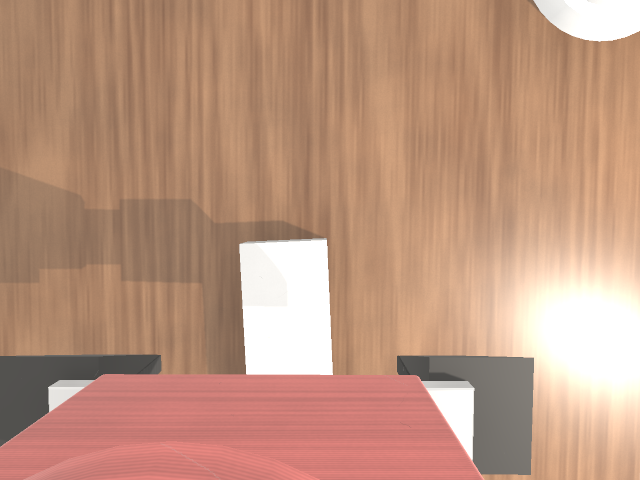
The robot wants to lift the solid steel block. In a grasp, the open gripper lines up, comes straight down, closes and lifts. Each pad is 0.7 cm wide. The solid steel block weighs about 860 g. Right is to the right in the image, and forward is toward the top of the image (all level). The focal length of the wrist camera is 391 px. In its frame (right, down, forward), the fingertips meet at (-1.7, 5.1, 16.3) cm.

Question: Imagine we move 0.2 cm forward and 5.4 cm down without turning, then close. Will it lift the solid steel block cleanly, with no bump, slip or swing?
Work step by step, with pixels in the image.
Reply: Open fingertips: (200, 324) and (377, 324)
Their height above the table: 1.6 cm
Way in: clear.
The fingers overlap it by 0.7 cm from their tips.
Width at the pads: 4.6 cm
Once gripped, the pads press on it head-on.
Weight: about 860 g
Center of mass: (289, 328), 0.4 cm horizontally from the middle of where it's gripped
The pads can hold that.
Answer: Yes

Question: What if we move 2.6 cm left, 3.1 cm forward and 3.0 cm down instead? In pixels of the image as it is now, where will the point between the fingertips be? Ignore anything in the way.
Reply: (233, 277)

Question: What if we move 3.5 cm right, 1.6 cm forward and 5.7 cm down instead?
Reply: (351, 297)

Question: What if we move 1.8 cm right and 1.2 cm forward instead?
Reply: (322, 334)

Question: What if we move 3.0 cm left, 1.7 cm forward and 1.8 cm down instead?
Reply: (217, 312)
